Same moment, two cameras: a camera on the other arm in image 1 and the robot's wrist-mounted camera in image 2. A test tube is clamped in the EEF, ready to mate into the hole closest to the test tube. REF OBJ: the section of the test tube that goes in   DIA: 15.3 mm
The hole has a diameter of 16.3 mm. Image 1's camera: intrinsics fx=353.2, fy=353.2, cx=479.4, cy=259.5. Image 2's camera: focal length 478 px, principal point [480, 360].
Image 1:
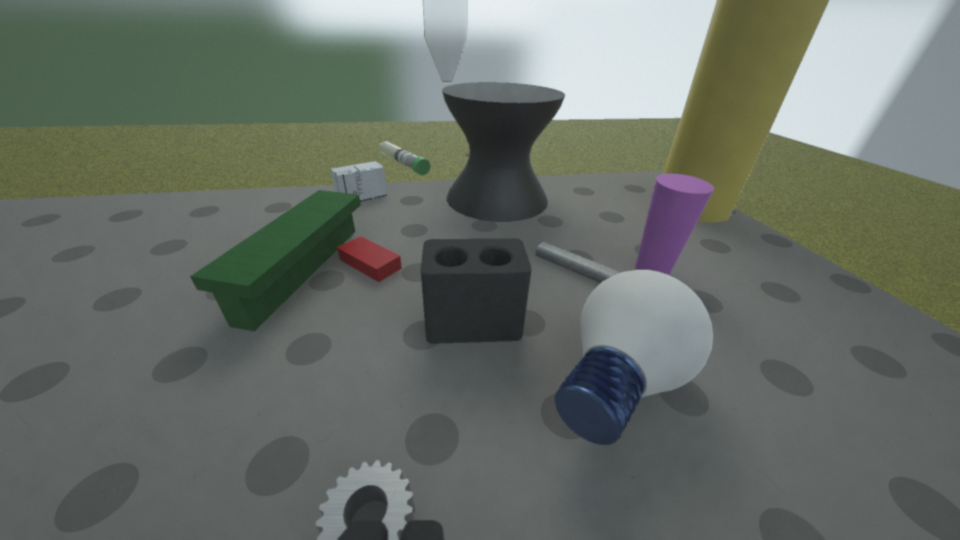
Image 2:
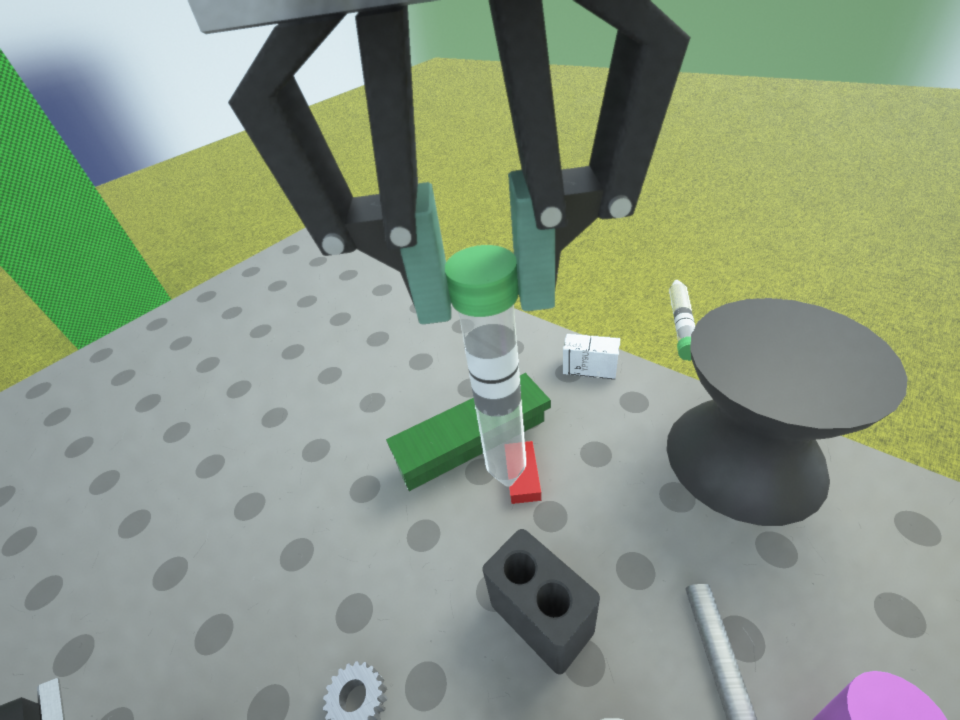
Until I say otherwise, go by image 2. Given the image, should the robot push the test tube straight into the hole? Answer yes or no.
Yes. It's lined up and straight, so push it straight in.
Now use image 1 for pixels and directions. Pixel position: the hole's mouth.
[451, 256]
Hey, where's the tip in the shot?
[446, 81]
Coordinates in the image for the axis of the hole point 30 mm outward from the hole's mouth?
[450, 200]
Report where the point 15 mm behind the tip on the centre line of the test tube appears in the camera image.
[446, 34]
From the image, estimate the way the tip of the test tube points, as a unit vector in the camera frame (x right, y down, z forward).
[-0.03, 0.83, 0.56]
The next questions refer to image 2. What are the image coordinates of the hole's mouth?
[519, 567]
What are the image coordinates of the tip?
[508, 482]
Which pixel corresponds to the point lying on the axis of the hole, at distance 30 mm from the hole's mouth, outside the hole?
[515, 539]
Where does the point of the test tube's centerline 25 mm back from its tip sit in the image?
[503, 444]
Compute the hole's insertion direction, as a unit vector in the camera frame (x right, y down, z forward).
[0.11, 0.72, 0.68]
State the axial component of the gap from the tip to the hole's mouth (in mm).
78.6
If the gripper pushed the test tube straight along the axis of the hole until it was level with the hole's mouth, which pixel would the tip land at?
[519, 566]
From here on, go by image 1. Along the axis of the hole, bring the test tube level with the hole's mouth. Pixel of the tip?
[450, 256]
